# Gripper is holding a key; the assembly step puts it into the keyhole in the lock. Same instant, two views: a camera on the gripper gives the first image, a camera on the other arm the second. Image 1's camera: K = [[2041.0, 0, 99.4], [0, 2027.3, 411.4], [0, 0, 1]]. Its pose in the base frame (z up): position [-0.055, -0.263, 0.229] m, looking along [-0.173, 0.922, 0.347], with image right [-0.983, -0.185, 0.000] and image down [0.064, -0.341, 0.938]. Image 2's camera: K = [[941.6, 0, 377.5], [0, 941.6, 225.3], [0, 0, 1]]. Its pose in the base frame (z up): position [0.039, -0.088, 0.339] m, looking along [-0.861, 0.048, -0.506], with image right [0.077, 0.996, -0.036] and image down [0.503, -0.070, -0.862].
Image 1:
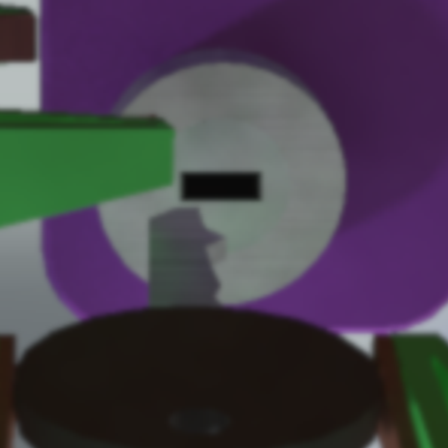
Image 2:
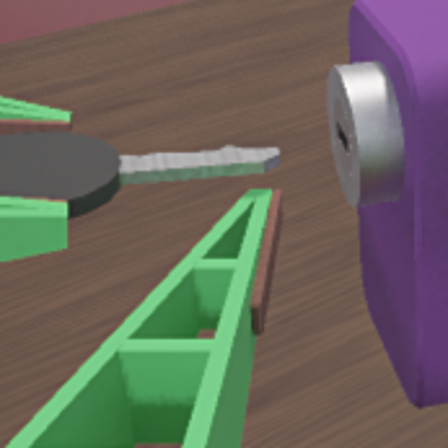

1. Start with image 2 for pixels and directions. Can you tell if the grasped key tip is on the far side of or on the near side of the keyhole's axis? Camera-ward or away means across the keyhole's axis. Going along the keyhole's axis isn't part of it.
Near side
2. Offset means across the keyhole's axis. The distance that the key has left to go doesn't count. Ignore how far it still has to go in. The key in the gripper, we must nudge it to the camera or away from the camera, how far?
Away from the camera, 3.2 mm.
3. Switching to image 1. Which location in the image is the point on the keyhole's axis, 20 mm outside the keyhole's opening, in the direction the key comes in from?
[234, 244]
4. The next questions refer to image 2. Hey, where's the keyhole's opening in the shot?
[342, 137]
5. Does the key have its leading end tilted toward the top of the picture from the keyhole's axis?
No
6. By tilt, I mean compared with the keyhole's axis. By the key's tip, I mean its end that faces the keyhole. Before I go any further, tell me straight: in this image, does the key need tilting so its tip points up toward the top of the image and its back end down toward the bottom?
Yes
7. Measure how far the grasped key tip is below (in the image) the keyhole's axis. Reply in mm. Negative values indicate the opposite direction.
1.5
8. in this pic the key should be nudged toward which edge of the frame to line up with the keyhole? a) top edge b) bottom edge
a
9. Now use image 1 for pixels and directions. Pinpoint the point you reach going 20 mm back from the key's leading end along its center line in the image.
[191, 304]
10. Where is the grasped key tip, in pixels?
[187, 218]
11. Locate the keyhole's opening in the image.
[220, 186]
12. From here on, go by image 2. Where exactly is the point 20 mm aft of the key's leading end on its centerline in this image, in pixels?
[148, 166]
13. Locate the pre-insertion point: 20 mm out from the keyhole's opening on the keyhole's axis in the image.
[219, 155]
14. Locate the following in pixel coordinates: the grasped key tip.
[278, 156]
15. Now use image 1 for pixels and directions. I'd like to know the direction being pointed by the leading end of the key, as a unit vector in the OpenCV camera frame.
[0.02, -0.42, 0.91]
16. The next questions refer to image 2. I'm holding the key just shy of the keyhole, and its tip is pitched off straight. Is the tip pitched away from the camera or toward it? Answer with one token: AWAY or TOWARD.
AWAY
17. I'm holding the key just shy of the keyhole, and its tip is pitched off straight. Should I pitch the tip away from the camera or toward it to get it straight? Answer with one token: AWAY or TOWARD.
TOWARD
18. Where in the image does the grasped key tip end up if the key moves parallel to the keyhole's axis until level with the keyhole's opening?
[347, 146]
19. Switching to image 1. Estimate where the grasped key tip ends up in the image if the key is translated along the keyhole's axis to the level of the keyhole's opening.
[182, 187]
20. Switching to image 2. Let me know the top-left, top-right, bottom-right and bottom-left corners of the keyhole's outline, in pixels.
[337, 120], [347, 139], [348, 155], [338, 135]
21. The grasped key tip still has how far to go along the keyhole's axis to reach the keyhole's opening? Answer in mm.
11.2 mm
